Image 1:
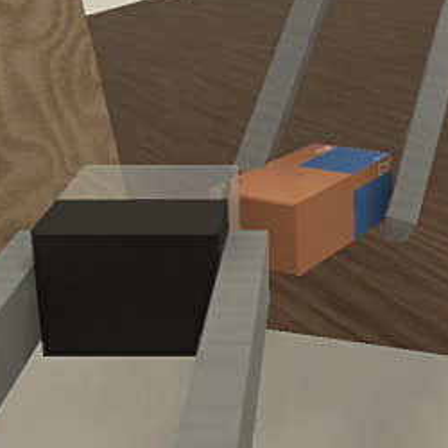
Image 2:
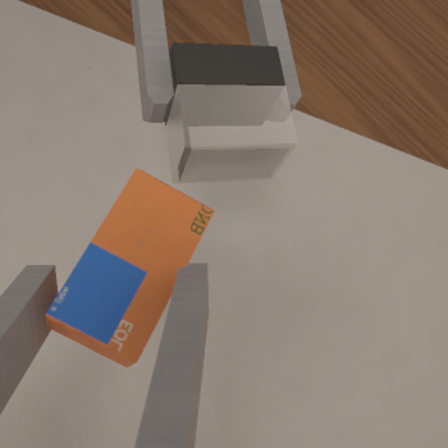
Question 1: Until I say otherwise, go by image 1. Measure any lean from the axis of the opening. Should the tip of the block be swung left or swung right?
It should be swung right.
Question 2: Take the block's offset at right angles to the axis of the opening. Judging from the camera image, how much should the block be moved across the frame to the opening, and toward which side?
15.6 mm toward the left
